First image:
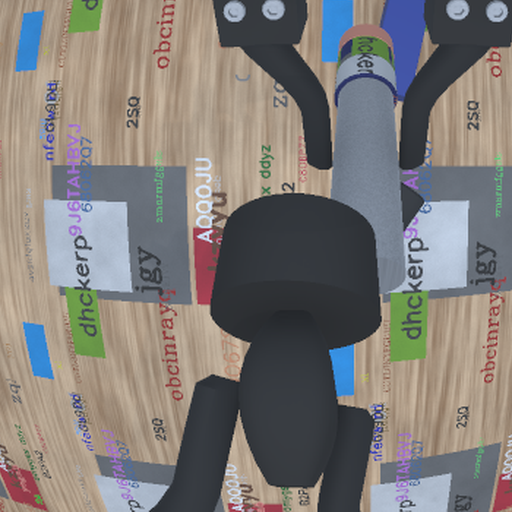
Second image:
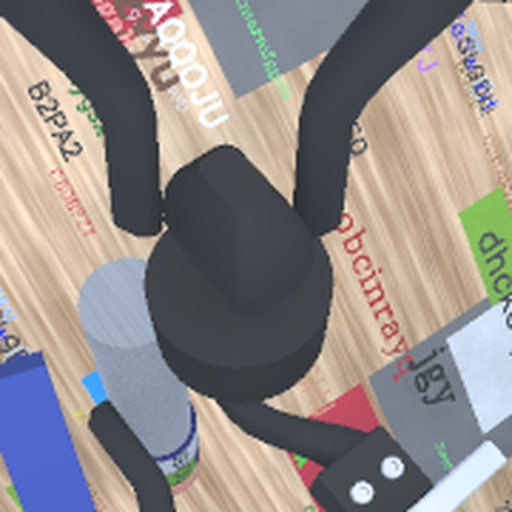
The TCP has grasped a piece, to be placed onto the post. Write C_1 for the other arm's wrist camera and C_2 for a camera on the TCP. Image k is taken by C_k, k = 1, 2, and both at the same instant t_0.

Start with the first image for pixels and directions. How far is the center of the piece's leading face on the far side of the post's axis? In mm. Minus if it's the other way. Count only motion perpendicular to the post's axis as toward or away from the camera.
-15

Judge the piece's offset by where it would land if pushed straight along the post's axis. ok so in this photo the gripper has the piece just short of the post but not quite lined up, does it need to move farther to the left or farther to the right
farther to the right

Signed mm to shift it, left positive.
-14 mm

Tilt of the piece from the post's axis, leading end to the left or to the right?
Left

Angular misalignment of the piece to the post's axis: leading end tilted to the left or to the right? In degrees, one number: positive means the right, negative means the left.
-3
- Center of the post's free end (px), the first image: x=365, y=277
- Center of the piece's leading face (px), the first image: x=299, y=242
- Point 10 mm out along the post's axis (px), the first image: x=365, y=318
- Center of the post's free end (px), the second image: x=127, y=301
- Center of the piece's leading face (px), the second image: x=240, y=323
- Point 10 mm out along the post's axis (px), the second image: x=121, y=273
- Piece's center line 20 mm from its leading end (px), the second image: x=238, y=267
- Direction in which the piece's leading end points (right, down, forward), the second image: [0.03, 0.51, 0.86]
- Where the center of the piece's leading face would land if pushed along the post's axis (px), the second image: x=240, y=327
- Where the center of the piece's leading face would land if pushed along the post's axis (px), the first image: x=300, y=235

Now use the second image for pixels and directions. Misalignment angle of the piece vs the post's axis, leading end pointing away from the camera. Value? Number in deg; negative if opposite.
2

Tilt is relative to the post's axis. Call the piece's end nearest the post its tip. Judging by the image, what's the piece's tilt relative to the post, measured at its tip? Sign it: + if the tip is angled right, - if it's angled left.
2°

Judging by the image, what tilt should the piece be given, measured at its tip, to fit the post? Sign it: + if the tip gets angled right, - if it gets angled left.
-2°
